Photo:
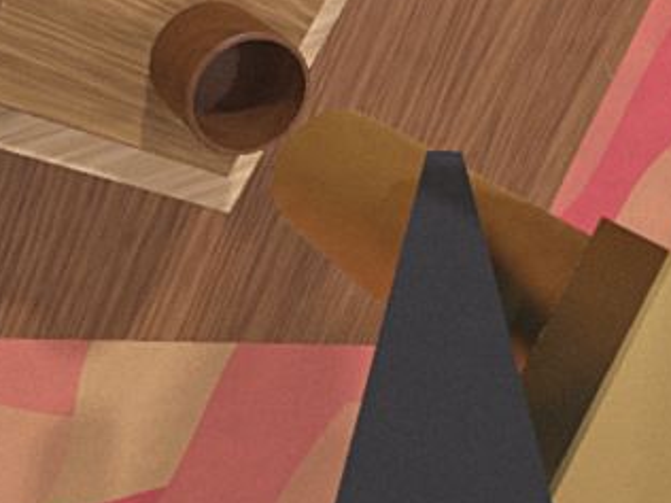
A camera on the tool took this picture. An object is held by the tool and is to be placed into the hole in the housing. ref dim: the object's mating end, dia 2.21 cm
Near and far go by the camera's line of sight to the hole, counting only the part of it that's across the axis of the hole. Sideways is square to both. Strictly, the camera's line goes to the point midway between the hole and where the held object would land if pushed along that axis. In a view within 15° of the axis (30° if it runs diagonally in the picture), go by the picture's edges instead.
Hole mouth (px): (251, 95)
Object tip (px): (335, 174)
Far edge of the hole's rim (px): (288, 128)
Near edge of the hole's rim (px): (211, 60)
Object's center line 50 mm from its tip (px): (526, 306)
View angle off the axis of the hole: 34 degrees
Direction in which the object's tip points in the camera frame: [-0.56, -0.27, 0.78]
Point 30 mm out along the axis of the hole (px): (329, 163)
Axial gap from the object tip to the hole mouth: 3.19 cm
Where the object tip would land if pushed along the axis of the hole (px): (252, 100)

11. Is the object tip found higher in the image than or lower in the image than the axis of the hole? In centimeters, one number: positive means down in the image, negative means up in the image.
0.05

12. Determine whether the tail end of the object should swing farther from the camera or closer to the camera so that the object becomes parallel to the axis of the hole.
Farther

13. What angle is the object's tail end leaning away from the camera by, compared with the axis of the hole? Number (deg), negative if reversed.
-8

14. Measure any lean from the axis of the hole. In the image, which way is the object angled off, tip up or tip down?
Tip down
